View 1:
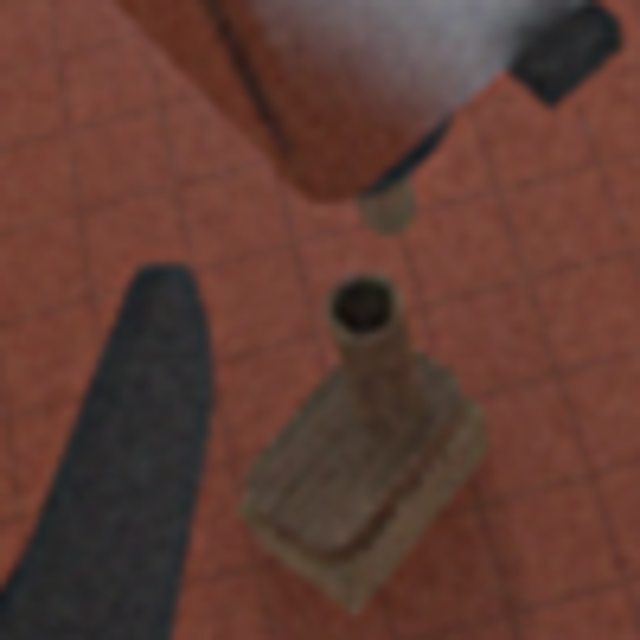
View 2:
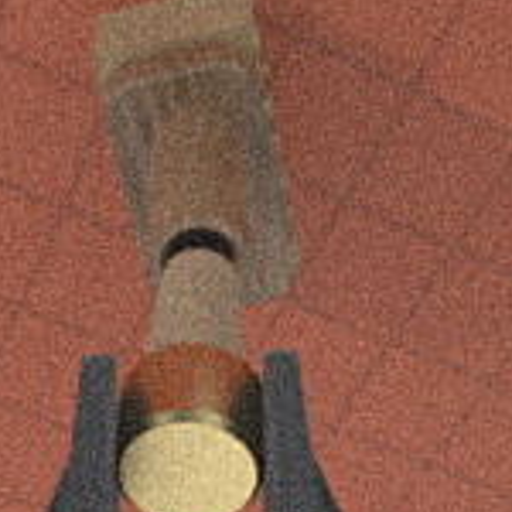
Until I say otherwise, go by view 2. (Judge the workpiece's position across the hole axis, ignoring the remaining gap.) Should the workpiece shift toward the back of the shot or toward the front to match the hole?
Toward the back

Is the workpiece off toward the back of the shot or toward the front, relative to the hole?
Toward the front

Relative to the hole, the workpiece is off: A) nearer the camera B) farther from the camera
A

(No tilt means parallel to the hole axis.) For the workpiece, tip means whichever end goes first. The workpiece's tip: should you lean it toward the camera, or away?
away

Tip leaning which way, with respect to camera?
Toward the camera.

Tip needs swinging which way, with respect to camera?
Away from the camera.

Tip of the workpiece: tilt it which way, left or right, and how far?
3.0° to the left

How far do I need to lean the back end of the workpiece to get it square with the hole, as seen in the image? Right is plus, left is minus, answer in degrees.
3.0°

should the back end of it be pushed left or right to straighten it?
right
